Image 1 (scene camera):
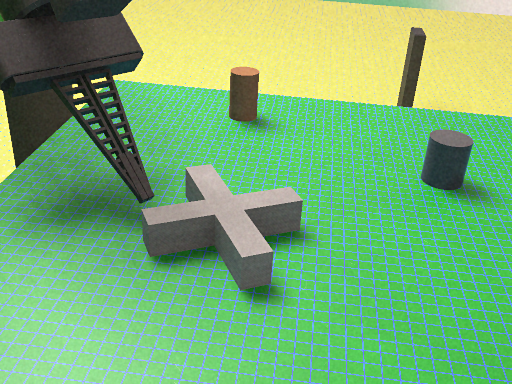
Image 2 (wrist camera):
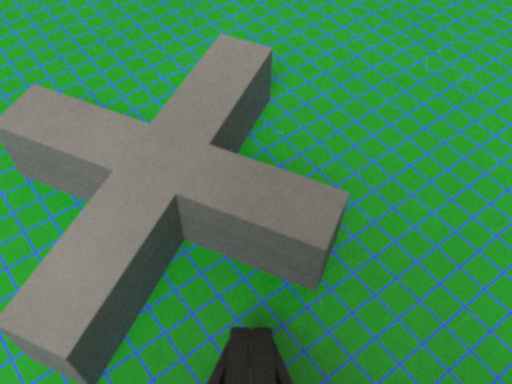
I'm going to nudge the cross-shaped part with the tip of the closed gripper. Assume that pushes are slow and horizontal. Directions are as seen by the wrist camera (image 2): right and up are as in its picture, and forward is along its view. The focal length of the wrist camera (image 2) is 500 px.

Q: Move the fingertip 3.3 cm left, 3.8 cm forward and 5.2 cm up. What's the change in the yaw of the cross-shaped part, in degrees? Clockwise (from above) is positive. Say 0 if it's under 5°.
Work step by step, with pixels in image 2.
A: The push goes from (251, 339) to (158, 158).
In image 2, it goes mostly up.
The center of mass is at (167, 182). Projected to the push's height, it's at (166, 176).
The push's line passes through the center of mass.
Pushing up, through the center of mass, slides it with almost no turn.
Answer: 0

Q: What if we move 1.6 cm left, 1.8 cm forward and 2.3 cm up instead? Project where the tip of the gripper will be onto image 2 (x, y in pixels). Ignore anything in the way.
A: (198, 247)

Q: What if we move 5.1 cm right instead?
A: (436, 339)
